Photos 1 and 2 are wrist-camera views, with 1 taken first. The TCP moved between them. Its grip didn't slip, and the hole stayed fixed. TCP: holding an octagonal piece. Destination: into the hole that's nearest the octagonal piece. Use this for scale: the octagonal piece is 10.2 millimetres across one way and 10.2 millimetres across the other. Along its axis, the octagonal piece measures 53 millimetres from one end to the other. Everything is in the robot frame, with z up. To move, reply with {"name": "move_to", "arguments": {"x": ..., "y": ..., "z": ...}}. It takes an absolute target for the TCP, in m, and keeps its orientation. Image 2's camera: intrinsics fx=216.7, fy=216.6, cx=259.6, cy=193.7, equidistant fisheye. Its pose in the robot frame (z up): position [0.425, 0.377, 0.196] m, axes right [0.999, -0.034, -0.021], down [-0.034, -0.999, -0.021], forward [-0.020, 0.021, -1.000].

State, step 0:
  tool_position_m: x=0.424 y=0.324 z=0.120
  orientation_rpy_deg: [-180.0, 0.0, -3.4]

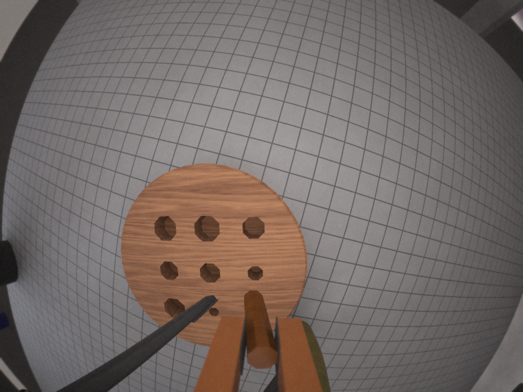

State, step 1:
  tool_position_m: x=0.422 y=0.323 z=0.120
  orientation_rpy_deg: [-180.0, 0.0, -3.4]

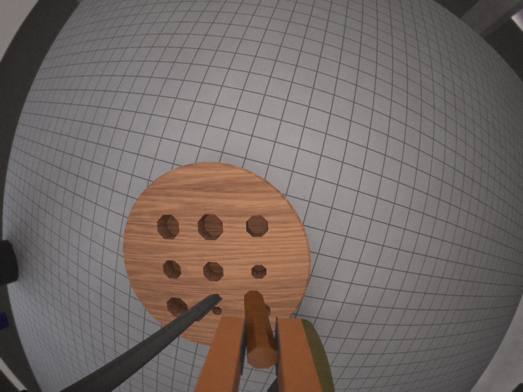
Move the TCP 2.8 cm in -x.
{"name": "move_to", "arguments": {"x": 0.394, "y": 0.323, "z": 0.120}}

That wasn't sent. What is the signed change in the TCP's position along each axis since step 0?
x=-0.002 y=-0.001 z=0.000
